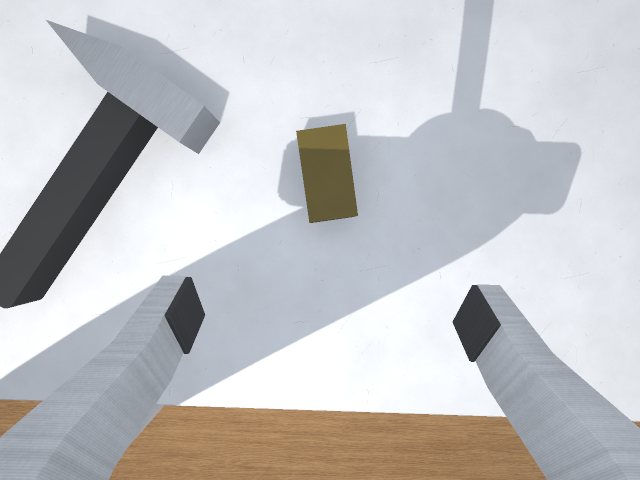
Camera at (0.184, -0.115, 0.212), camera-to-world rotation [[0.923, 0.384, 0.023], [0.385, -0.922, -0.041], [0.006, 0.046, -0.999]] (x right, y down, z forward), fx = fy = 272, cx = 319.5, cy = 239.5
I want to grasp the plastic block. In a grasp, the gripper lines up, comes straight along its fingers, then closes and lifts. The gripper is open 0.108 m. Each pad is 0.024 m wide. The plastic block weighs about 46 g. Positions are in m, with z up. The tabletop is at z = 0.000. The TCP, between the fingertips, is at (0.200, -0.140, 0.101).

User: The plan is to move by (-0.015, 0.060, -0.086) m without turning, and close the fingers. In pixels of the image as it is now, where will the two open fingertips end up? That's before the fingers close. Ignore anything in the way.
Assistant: (262, 182) and (412, 186)

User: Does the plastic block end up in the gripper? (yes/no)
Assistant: yes
